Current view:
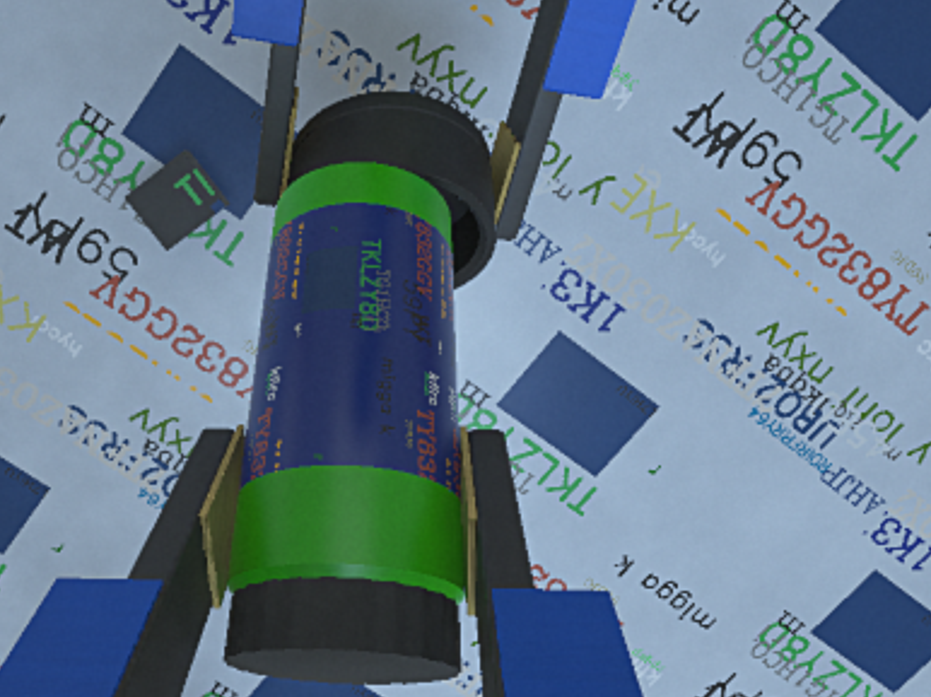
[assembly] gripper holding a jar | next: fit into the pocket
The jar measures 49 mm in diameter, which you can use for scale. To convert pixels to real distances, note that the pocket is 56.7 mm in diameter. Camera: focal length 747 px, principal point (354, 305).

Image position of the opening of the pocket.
(387, 245)
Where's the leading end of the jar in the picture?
(362, 219)
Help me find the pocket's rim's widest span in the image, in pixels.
183
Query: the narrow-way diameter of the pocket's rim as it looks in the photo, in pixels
113
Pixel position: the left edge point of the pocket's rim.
(297, 242)
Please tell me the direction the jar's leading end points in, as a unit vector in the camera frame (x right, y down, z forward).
[0.04, -0.83, 0.55]
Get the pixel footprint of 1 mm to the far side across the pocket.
2.0
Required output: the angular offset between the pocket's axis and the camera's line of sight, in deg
52
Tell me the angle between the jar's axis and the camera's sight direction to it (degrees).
50
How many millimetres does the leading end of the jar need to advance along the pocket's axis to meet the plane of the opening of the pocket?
8.1 mm
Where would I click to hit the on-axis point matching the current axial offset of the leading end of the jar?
(387, 266)
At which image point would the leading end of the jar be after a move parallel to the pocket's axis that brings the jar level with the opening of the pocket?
(363, 197)
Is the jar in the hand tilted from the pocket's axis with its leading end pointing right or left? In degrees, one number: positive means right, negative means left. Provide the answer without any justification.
0
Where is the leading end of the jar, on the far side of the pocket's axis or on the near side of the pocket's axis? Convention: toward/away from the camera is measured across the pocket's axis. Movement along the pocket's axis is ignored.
Near side
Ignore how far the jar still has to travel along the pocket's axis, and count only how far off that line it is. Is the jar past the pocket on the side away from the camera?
No
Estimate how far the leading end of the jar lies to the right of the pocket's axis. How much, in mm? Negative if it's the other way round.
-7.7
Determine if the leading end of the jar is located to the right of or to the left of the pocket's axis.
Left
